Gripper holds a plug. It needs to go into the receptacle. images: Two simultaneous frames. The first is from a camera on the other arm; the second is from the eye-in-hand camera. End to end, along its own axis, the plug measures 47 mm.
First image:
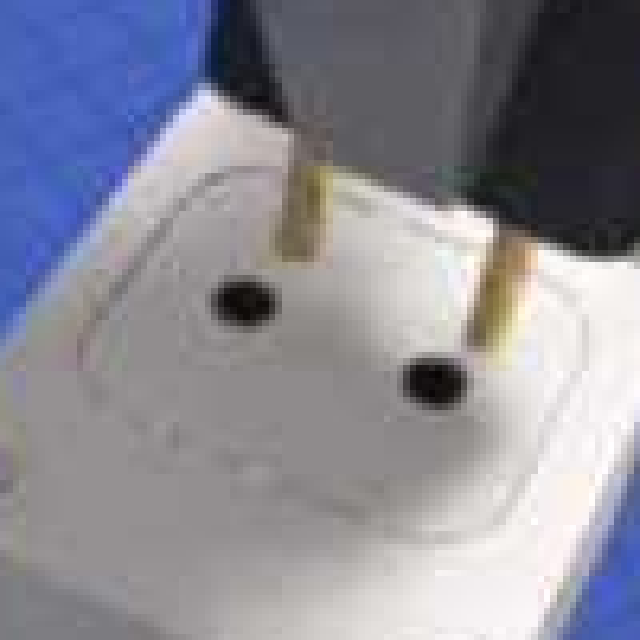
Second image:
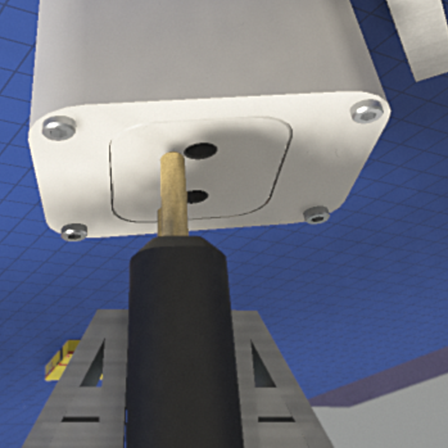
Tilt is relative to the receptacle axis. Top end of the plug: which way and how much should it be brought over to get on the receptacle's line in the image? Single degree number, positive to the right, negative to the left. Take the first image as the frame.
-5°

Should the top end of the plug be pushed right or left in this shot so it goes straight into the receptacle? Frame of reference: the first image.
Left.

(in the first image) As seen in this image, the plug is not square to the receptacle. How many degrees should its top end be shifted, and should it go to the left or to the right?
5 degrees, to the left

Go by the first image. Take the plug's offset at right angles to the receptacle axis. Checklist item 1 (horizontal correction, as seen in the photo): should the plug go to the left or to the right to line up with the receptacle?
Left

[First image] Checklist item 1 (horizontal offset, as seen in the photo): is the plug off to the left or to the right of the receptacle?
Right

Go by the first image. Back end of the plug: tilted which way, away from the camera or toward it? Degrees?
Away from the camera, 2°

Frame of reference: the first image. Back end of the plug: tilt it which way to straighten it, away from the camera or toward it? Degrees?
Toward the camera, 2°

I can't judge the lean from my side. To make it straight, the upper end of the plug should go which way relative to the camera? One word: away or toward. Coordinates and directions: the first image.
toward

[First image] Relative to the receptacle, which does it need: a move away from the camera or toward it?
toward

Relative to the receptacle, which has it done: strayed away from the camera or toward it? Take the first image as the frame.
away

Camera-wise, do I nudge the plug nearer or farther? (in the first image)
nearer
